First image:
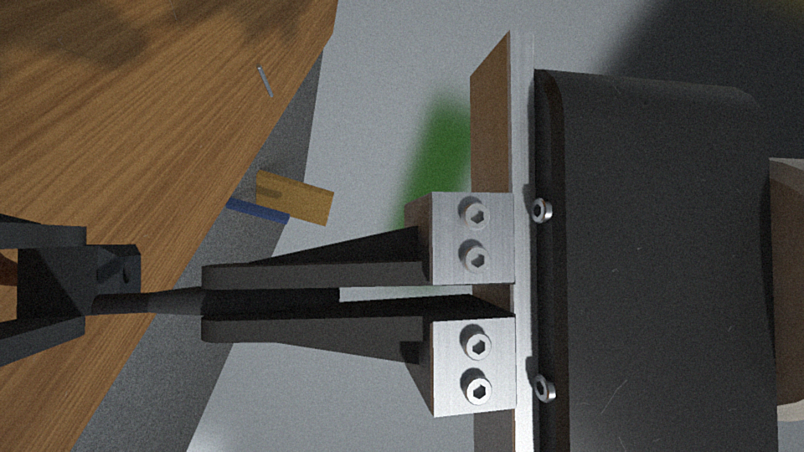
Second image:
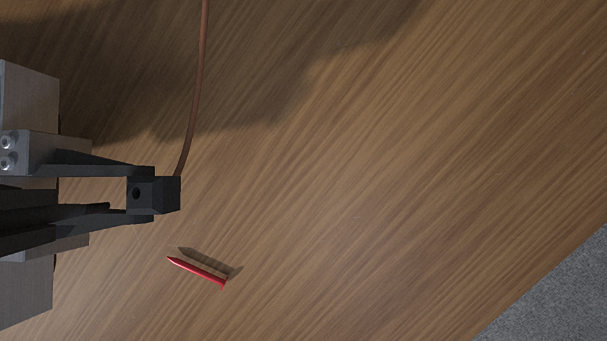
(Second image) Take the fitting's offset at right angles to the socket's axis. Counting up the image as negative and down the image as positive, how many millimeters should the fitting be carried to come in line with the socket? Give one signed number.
-3.7 mm
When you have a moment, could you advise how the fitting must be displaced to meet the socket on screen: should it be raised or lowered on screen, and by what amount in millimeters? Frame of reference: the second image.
Raised, 3.7 mm
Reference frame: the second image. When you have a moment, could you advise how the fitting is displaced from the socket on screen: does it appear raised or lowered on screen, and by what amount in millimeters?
Lowered, 3.7 mm
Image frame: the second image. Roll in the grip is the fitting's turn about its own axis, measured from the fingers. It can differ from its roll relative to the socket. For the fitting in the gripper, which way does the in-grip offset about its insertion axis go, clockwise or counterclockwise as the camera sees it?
clockwise
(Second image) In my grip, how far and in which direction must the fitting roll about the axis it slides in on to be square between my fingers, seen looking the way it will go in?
26.1° counterclockwise
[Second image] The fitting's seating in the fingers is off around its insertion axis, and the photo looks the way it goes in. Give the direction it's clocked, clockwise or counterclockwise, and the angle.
clockwise, 26.1°
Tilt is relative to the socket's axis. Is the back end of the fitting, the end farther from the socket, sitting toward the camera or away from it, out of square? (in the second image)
Away from it
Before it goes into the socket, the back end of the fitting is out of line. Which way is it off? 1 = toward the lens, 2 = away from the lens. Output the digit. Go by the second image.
2
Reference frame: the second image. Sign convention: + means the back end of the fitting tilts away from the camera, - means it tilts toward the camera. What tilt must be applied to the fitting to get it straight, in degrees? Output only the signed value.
-2.5
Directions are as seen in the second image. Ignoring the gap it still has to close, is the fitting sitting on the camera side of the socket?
No
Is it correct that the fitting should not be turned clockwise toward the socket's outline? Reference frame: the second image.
Yes
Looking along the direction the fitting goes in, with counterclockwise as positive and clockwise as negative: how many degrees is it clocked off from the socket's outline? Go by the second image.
-26.1°
